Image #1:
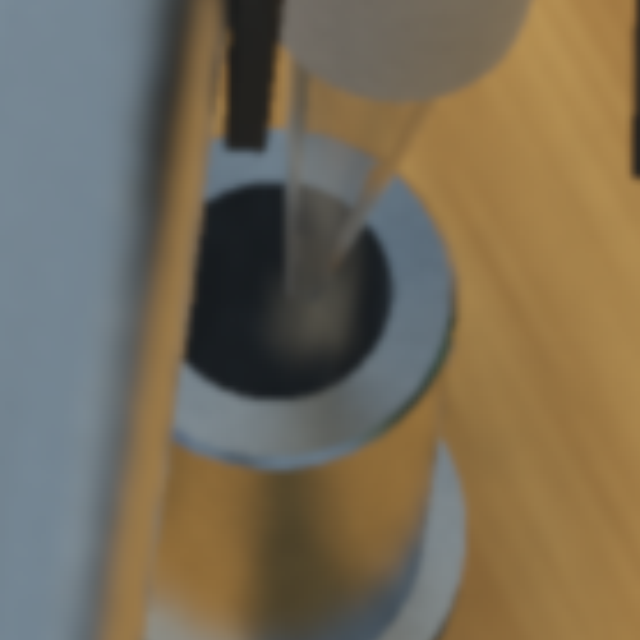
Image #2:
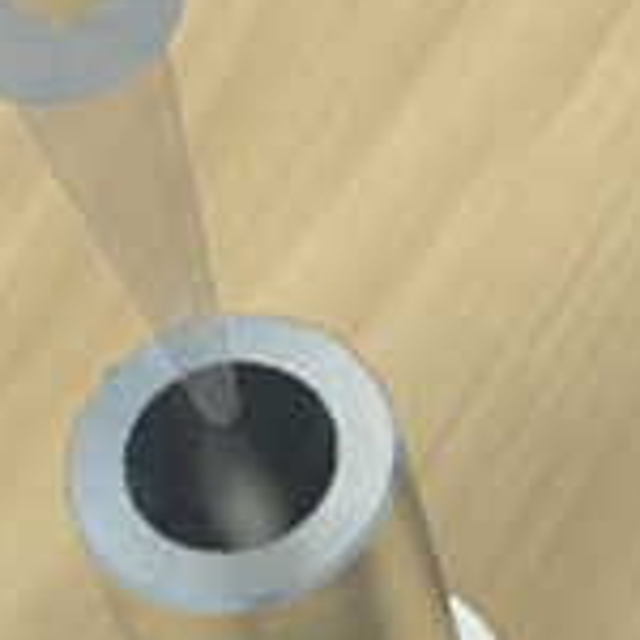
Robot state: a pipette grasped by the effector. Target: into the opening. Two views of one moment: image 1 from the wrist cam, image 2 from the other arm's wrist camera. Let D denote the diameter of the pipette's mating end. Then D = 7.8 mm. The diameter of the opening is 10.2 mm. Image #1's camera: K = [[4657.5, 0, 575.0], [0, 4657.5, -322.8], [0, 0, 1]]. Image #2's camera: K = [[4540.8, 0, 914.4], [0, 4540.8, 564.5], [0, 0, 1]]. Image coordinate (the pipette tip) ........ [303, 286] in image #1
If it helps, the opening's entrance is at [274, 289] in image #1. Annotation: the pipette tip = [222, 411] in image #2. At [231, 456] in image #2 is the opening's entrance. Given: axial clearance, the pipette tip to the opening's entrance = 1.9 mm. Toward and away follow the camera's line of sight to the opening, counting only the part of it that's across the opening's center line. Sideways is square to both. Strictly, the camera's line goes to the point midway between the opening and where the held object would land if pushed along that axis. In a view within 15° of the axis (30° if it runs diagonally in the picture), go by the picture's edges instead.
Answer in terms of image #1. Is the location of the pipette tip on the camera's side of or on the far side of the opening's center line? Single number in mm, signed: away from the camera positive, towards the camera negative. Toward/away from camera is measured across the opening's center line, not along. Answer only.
-1
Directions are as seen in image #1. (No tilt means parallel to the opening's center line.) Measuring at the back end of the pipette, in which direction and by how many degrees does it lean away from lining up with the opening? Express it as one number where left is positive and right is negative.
-5°
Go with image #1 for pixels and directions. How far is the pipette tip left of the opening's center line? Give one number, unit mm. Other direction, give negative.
-1
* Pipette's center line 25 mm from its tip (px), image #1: [375, 40]
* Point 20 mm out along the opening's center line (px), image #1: [285, 97]
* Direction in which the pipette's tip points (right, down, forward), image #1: [-0.16, 0.49, 0.86]
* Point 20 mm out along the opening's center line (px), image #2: [152, 235]
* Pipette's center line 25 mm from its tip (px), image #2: [94, 88]
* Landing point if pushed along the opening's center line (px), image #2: [229, 431]
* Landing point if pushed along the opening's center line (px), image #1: [302, 303]
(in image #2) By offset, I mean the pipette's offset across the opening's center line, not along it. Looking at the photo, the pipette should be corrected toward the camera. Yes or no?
Yes
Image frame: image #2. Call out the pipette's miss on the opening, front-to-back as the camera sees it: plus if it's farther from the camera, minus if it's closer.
+1 mm
